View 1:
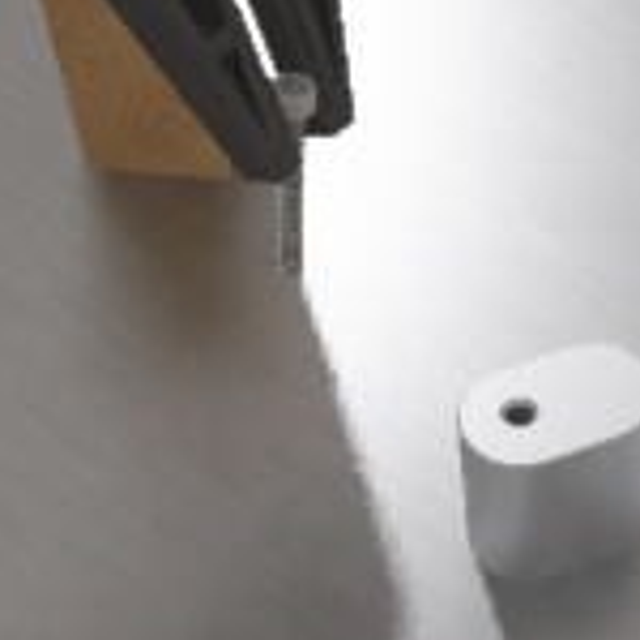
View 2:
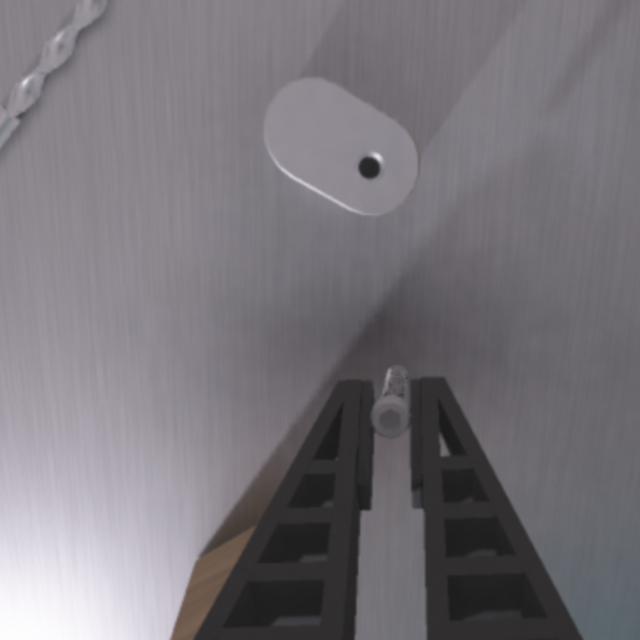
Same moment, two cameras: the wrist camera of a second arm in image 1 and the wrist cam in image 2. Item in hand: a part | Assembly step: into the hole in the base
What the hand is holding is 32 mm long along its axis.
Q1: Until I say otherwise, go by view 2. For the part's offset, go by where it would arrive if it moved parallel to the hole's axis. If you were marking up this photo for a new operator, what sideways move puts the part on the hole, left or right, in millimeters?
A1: Left, 4 mm
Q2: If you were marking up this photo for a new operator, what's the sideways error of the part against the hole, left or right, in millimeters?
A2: Right, 4 mm
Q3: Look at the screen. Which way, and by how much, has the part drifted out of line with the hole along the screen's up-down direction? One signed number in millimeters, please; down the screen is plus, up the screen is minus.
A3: +38 mm
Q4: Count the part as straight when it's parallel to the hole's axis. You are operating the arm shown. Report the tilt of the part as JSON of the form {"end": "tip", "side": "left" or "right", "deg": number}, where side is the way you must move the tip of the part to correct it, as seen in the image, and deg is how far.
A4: {"end": "tip", "side": "left", "deg": 7.0}
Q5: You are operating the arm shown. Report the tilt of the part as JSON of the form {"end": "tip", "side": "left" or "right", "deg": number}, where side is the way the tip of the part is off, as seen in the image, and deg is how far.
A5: {"end": "tip", "side": "right", "deg": 7.0}
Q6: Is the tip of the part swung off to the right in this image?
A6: Yes.
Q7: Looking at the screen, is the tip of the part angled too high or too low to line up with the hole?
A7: Too low
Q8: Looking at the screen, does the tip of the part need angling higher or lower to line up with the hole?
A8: Higher
